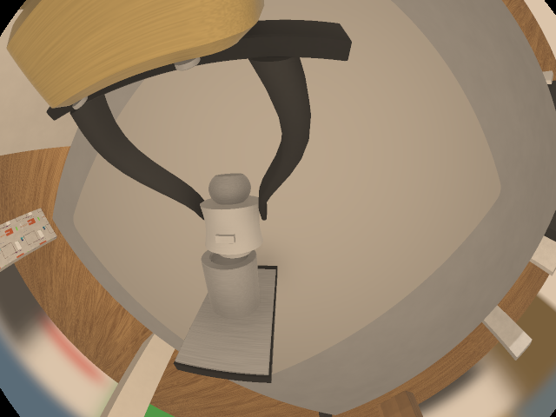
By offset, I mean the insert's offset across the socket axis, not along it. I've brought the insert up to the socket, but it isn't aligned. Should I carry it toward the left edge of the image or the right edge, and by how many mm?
The left edge, 5 mm
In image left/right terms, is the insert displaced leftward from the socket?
No
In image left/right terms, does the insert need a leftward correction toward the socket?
Yes
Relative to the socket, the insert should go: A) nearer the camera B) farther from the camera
B
